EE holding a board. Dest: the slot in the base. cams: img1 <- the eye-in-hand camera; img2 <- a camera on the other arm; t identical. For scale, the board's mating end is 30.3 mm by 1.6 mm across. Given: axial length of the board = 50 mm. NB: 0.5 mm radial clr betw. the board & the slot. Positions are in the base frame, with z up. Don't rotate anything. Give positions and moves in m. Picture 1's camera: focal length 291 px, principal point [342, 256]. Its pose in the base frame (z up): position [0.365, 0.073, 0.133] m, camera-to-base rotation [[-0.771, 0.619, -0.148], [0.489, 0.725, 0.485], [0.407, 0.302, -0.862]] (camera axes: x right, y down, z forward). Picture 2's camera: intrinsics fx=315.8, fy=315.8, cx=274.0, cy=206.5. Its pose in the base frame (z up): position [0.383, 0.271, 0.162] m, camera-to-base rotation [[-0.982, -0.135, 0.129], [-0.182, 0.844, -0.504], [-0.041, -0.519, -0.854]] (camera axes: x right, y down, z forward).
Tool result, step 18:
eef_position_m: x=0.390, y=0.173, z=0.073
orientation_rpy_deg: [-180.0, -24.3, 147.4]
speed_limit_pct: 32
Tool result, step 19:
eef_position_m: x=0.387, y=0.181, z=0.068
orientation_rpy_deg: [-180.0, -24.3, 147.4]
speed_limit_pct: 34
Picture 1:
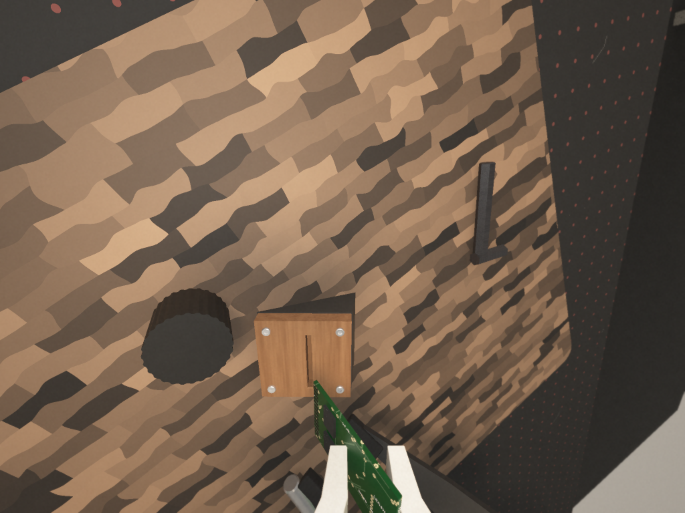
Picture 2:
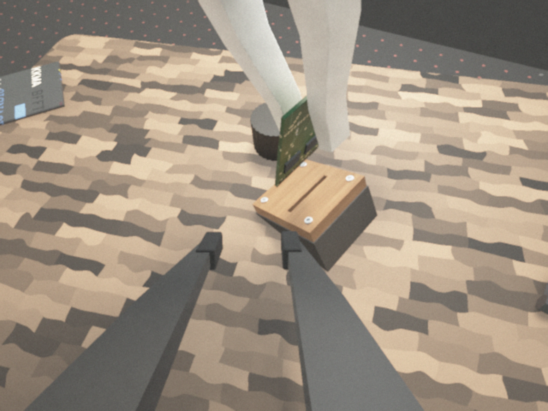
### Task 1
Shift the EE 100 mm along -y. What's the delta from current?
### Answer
x=0.000, y=-0.100, z=0.000

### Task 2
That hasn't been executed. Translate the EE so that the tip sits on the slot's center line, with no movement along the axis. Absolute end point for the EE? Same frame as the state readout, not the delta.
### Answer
x=0.389, y=0.175, z=0.066
